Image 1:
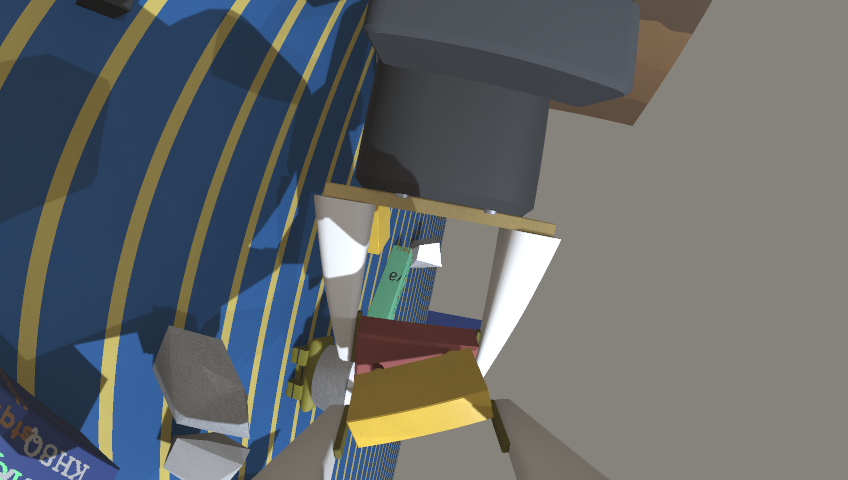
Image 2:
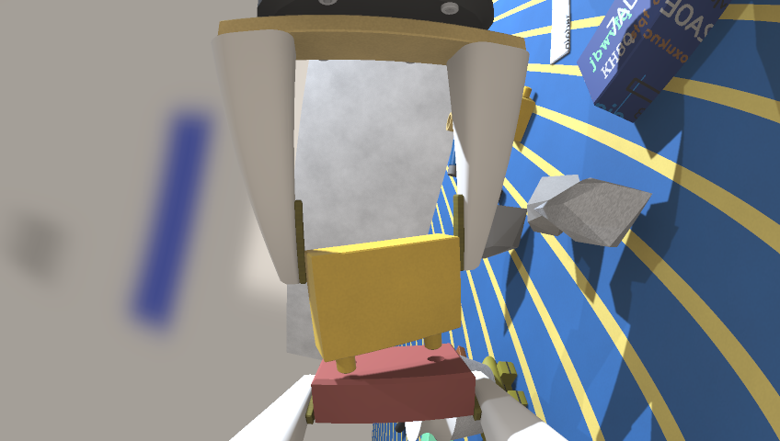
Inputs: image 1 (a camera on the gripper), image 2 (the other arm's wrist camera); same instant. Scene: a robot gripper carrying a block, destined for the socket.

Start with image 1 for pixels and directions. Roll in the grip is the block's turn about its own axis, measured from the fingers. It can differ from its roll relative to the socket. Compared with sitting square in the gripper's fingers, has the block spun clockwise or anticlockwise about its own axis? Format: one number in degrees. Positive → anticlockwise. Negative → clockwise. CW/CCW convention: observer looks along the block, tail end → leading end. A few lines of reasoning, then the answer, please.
Across its leading end, its midline runs from (372,374) to (458,354)
Square in the fingers, that would run from (370,366) to (459,362)
So it's rolled about 12° anticlockwise
Answer: 12
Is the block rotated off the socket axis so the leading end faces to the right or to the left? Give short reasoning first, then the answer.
Leading end at (415,365)
30 mm back along its center line: (419,406)
If it were straight, that would be at (414,415)
The difference has a component of 4.9 px to the right
At about 2.86 px/mm, that's 4.9 / 2.86 = 1.7 mm
Its tail end leans asin(1.7 / 30) = 3° that way, so its leading end points to the left
Answer: Left
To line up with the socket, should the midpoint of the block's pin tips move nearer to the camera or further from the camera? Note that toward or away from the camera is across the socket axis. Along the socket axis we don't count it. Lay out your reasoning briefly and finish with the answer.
Image 1: leading end at (415,365), socket at (412,373)
Image 2: leading end at (392,358), socket at (392,361)
Let g be the gap along the axis, d the offset away from image 1's camera, and s the offset to the right in image 1
s ≈ 1.1 mm
In image 1 it looks -3.5 mm out along the axis: 0.63 g + 0.78 d = -3.5
In image 2 it looks 1.0 mm out along the axis: 0.94 g + 0.35 d - 0.05 s = 1.0
Solving: g = 4.0 mm, d = -7.7 mm
Answer: Further
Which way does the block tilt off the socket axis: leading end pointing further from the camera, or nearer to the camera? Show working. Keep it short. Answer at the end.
Leading end at (415,365)
30 mm back along its center line: (419,406)
If it were straight, that would be at (414,415)
The difference has a component of 8.2 px nearer to the camera
At about 1.96 px/mm, that's 8.2 / 1.96 = 4.2 mm
Its tail end leans asin(4.2 / 30) = 8° that way, so its leading end points further from the camera
Answer: Further
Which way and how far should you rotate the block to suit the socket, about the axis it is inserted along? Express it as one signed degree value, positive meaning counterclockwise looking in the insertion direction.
-22°
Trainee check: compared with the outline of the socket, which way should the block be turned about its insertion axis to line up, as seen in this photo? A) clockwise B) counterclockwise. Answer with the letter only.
A
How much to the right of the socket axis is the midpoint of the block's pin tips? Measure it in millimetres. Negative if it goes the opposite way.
1.1
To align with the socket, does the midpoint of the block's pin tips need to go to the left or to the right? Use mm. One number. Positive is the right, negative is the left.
-1.1
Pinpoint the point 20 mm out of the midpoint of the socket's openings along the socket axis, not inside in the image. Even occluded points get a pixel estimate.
(411,403)
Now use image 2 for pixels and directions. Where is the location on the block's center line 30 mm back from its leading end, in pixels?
(386,272)
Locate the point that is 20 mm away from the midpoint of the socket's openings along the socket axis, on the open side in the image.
(390,308)
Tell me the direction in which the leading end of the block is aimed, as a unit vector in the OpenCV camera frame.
[0.07, 0.99, 0.08]
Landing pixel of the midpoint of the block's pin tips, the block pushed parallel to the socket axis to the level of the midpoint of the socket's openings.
(392,369)
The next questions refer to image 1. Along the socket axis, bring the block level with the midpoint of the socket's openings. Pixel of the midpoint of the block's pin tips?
(415,359)
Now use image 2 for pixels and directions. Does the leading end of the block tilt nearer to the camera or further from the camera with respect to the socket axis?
Further
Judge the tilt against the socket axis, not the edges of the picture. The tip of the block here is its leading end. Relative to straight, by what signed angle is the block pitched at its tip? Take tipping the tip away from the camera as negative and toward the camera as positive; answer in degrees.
-8°
